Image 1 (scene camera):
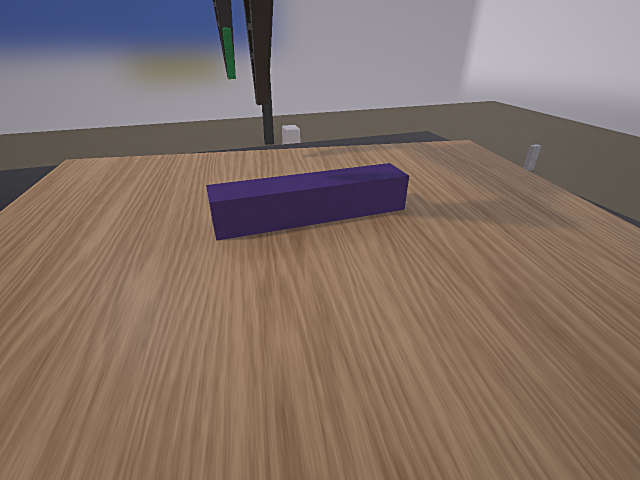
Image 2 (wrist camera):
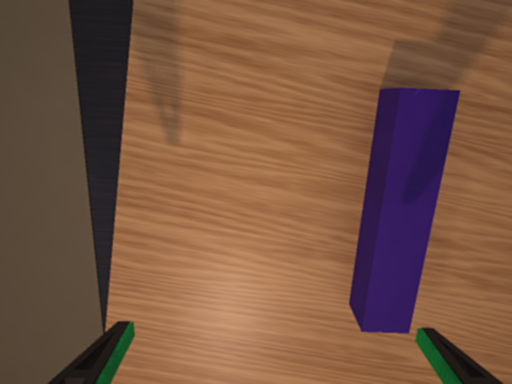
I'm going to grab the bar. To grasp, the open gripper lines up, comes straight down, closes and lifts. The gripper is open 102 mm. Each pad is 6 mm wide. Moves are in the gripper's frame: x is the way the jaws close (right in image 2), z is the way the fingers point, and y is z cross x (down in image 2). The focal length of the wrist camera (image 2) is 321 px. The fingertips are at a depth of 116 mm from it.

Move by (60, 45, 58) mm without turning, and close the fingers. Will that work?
No
